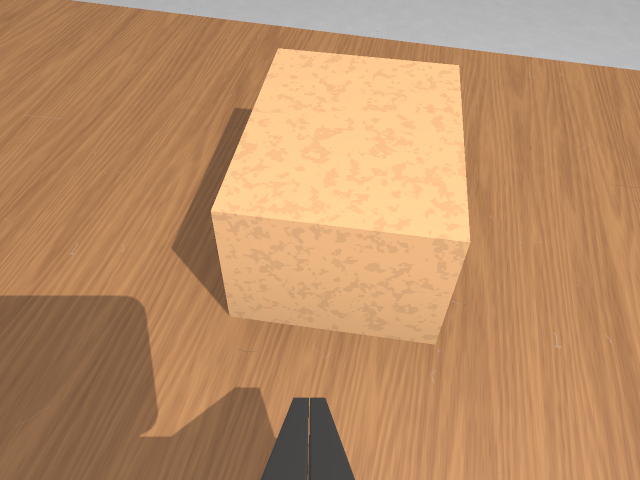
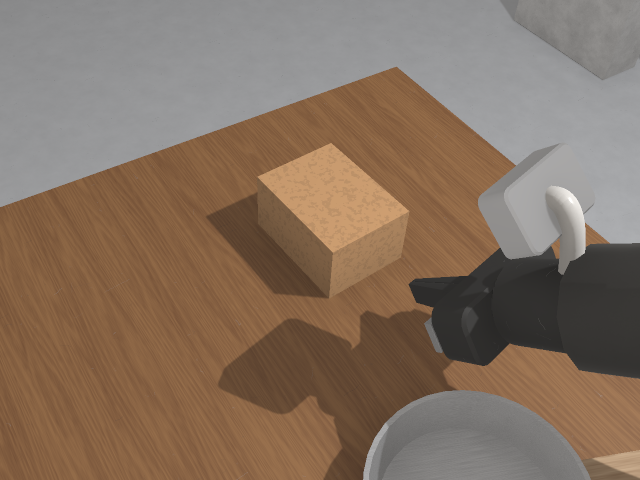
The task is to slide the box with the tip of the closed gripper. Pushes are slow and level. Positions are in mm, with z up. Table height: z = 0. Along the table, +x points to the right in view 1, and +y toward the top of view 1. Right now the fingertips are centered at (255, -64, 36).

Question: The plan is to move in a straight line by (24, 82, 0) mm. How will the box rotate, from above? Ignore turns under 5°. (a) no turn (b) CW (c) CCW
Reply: c
